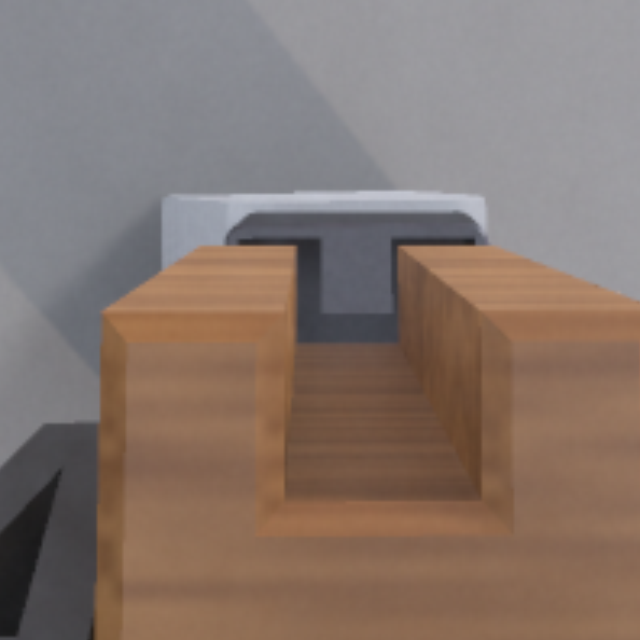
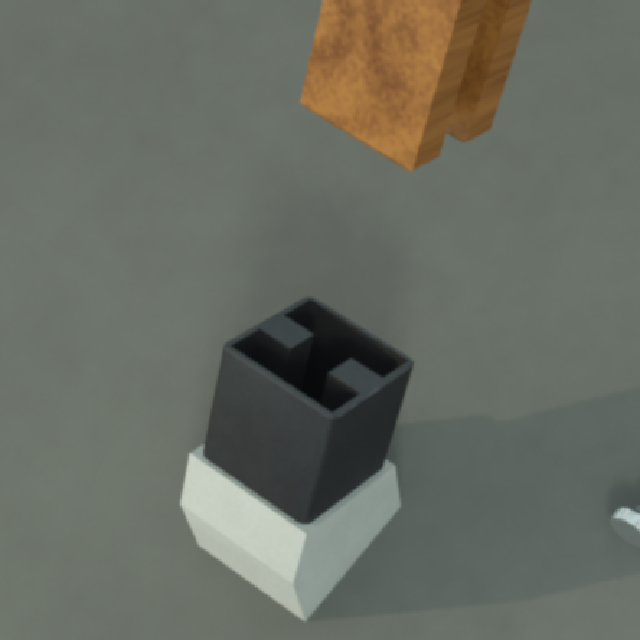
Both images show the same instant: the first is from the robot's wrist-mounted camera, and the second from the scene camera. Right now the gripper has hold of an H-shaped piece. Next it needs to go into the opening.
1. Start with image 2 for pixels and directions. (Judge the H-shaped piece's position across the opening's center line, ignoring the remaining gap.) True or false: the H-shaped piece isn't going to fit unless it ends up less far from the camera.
False
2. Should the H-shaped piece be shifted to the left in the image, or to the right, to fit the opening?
It should be shifted to the left.
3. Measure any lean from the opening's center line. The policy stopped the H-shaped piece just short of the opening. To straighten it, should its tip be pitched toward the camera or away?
Its tip should be pitched toward the camera.
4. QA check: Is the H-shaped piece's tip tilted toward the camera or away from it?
The tip is tilted 2° away from the camera.
